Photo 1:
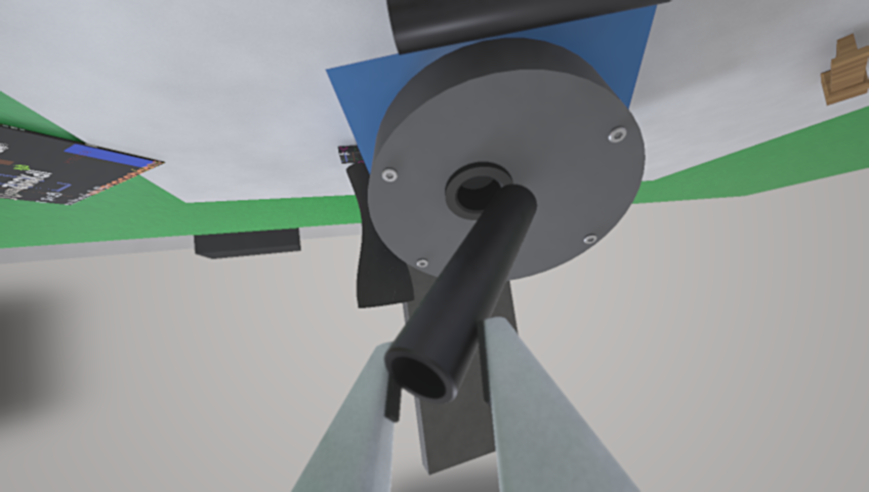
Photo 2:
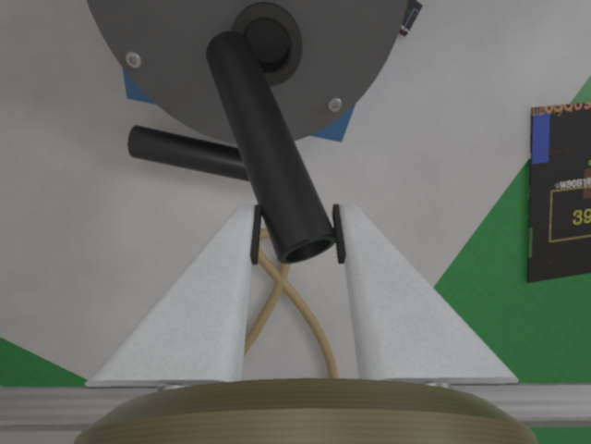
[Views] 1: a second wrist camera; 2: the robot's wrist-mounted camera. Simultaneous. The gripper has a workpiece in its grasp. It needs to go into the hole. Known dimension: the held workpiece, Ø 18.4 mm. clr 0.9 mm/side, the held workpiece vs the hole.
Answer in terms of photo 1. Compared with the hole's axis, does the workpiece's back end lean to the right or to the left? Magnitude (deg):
22 degrees left

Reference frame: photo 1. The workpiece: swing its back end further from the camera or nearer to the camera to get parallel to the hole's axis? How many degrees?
21 degrees further

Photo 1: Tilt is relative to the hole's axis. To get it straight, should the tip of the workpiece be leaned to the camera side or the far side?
Lean it 21° to the camera side.

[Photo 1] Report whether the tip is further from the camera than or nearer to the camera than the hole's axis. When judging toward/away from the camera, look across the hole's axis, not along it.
nearer

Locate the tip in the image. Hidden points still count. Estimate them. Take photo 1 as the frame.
(514, 204)

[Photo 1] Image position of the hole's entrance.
(479, 195)

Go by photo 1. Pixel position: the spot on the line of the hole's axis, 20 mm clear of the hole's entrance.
(485, 228)

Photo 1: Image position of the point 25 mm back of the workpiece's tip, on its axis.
(497, 235)

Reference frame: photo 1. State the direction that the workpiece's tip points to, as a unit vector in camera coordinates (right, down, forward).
[0.42, -0.54, 0.73]

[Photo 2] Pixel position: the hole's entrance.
(265, 48)

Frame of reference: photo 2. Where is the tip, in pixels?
(229, 54)

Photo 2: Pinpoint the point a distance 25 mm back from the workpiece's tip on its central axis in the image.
(247, 99)

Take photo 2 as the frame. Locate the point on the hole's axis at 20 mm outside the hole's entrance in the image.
(262, 63)

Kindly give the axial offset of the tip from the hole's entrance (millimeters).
11.3

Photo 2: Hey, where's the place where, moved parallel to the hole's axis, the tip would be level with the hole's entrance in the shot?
(233, 46)

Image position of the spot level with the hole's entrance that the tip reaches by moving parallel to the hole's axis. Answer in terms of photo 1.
(509, 187)

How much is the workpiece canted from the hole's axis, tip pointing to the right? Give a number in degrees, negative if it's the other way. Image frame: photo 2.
-20

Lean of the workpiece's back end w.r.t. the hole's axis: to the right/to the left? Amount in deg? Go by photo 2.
20 degrees right

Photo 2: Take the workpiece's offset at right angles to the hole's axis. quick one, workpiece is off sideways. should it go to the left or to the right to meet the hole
to the right
